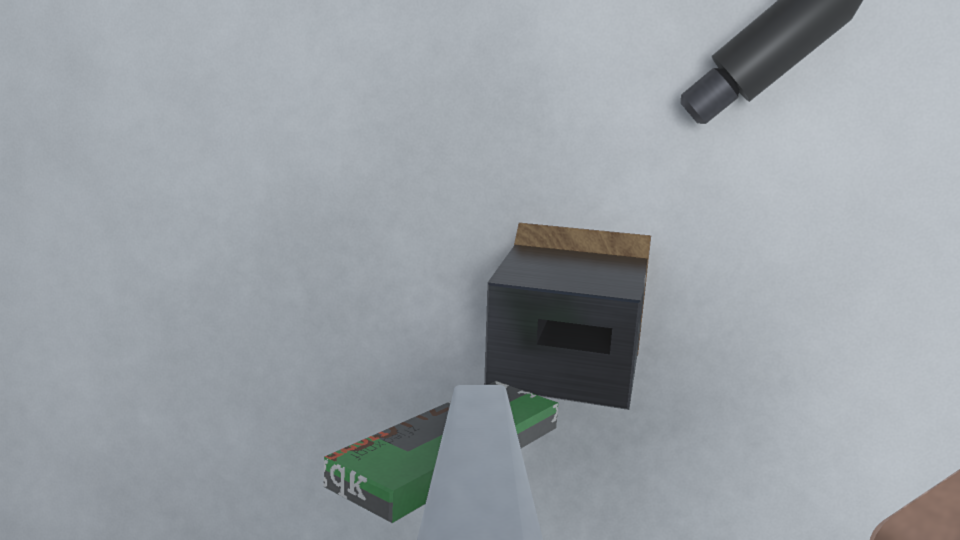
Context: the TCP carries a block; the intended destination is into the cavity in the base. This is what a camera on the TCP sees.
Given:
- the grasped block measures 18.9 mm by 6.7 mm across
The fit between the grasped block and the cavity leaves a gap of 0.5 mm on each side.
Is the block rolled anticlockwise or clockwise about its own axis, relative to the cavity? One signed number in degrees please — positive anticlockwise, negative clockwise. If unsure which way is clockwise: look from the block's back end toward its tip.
1

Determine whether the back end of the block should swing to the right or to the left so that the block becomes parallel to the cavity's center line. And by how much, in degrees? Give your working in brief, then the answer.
Tip at (526, 403)
50 mm back along its center line: (383, 475)
If it were straight, that would be at (474, 531)
The difference has a component of 106.4 px to the left
At about 5.16 px/mm, that's 106.4 / 5.16 = 20.6 mm
Its back end leans asin(20.6 / 50) = 24° that way, so its tip points to the right
Answer: Right, 24°

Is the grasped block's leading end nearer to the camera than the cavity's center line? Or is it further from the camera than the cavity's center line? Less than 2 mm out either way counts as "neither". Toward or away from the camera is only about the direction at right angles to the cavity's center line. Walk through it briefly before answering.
Tip at (526, 403), cavity at (573, 336)
Gap along the axis ≈ 19.8 mm
Pushed straight in, it lands at (540, 368)
Its miss has a component of 41.7 px further from the camera
Scale that way ≈ 3.32 px/mm
Offset = 41.7 / 3.32 = 12.6 mm
Answer: Further

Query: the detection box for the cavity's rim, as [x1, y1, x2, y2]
[536, 318, 612, 354]

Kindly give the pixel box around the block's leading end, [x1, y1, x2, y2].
[496, 382, 557, 425]

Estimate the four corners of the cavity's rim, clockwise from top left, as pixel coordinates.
(537, 318), (612, 328), (609, 354), (536, 344)

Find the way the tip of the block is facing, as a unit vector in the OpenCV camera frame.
[0.61, -0.15, 0.78]

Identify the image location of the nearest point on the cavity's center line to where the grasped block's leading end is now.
(562, 369)
